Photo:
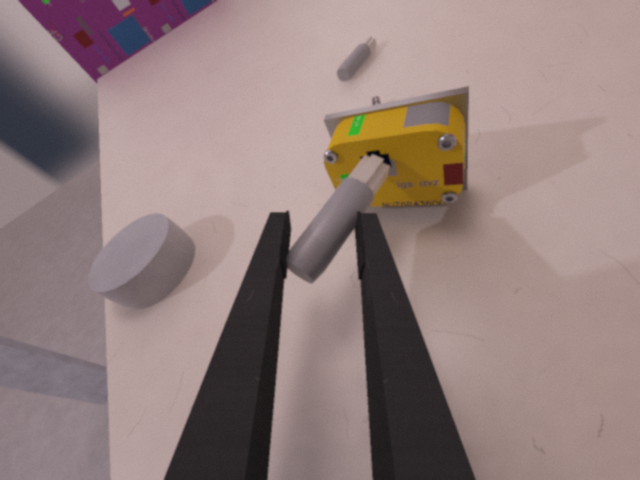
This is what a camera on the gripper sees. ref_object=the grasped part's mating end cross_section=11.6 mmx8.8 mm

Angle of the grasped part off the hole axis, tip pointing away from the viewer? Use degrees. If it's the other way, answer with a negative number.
-7

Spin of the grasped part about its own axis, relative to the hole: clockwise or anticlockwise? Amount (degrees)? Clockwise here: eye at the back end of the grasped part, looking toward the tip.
clockwise, 21 degrees

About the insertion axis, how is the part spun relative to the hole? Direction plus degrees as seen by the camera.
CW 21°

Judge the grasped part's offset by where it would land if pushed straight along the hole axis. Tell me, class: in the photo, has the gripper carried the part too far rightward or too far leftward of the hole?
It has carried it too far rightward.

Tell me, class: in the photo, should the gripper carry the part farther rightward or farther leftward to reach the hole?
It should carry it farther leftward.

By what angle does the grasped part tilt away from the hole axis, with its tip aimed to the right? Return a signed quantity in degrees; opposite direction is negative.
17
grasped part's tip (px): (376, 165)
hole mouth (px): (375, 161)
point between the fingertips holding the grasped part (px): (323, 220)
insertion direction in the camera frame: [0.28, -0.81, 0.51]
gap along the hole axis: 2.1 mm
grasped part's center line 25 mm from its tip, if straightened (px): (364, 210)
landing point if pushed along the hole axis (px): (377, 162)
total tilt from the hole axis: 18 degrees
